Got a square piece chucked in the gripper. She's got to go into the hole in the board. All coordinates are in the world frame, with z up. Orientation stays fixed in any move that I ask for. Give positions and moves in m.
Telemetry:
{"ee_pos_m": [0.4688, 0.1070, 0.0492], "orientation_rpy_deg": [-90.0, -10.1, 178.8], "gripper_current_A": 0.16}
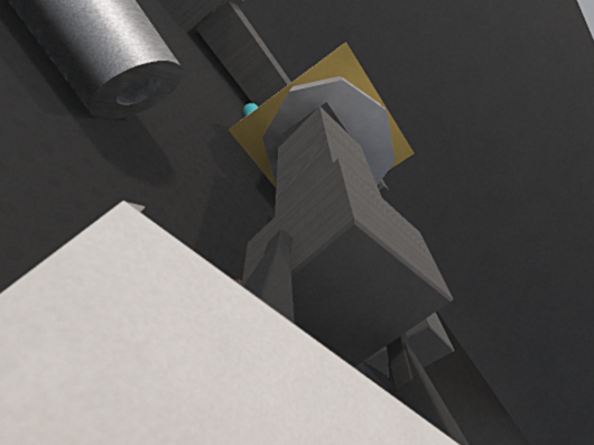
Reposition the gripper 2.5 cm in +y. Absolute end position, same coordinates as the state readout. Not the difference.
[0.4688, 0.1320, 0.0492]
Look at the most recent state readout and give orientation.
[-90.0, -10.1, 178.8]
